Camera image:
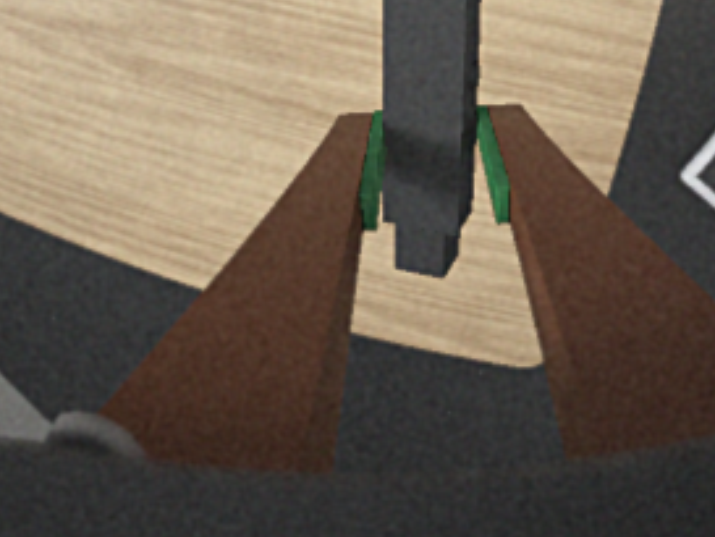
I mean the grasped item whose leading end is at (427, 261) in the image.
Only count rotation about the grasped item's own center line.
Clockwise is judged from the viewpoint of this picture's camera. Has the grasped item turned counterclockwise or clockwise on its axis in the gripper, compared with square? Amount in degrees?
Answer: Clockwise, 20°
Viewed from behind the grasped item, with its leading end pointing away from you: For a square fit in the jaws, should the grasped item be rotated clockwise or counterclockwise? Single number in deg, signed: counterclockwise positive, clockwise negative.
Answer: 20
